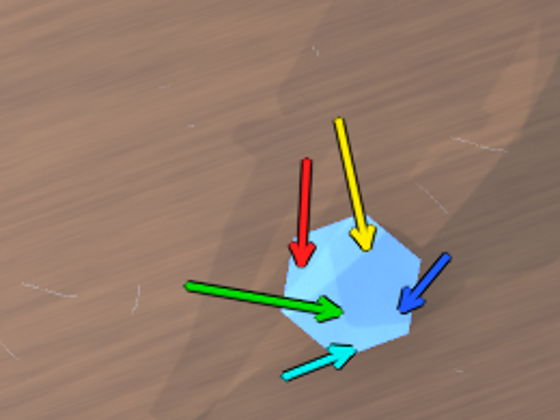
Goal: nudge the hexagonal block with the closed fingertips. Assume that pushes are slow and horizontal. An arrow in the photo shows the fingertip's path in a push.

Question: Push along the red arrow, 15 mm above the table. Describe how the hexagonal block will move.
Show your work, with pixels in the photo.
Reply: The push goes from [306, 161] to [301, 263].
In the photo, it goes mostly down.
The center of mass is at [350, 286].
The push's line passes left of the center of mass.
Pushing down, left of the center of mass, turns it counterclockwise.
Answer: It slides, and turns counterclockwise by about 20° (seen from above).
